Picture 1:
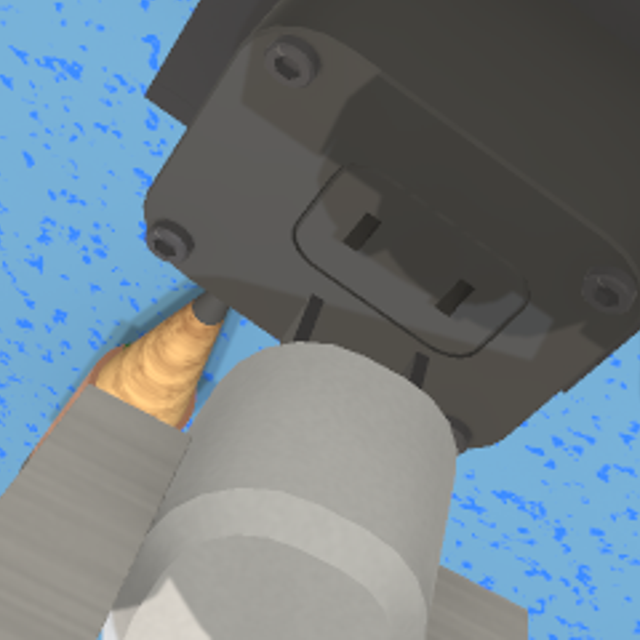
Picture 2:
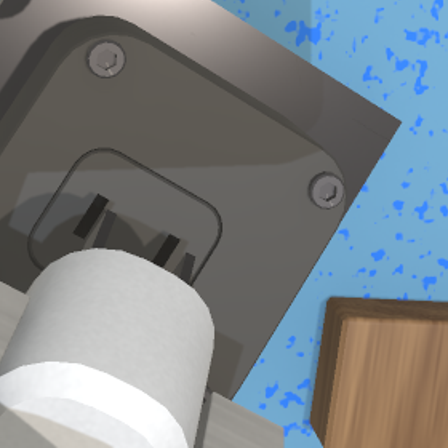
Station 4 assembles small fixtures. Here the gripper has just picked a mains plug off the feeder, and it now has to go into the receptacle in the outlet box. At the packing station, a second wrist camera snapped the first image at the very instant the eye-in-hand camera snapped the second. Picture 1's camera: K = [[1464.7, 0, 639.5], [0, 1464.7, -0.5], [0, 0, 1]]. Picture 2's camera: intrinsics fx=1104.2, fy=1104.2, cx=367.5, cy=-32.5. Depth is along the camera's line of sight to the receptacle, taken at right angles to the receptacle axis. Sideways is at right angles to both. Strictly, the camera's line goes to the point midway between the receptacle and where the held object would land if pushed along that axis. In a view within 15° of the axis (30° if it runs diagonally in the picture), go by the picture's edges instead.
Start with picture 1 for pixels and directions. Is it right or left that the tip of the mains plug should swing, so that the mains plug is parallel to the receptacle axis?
Right
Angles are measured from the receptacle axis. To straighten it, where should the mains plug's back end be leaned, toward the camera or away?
It should be leaned away from the camera.
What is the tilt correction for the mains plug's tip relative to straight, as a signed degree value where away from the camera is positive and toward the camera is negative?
-22°
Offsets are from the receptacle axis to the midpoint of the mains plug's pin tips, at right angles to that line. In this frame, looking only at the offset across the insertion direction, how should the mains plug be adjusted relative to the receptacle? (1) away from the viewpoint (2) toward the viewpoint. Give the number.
2
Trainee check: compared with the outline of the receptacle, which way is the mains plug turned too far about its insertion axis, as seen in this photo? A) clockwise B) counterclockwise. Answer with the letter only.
B
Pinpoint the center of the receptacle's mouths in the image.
(408, 265)
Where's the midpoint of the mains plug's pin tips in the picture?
(357, 345)
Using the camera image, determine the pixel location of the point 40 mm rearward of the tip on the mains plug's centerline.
(266, 620)
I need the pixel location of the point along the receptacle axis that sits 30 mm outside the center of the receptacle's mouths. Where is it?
(275, 482)
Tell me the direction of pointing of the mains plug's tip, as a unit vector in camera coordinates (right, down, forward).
[0.00, -0.33, 0.94]
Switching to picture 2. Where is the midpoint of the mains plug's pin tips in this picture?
(141, 247)
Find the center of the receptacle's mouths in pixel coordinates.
(127, 236)
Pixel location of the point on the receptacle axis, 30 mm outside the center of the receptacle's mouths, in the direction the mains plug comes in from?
(149, 305)
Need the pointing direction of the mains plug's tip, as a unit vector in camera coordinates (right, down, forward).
[0.00, -0.33, 0.94]
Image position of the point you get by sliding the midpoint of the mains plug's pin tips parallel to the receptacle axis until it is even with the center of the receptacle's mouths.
(133, 226)
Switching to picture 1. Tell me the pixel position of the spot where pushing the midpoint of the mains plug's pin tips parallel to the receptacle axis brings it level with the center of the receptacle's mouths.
(401, 272)
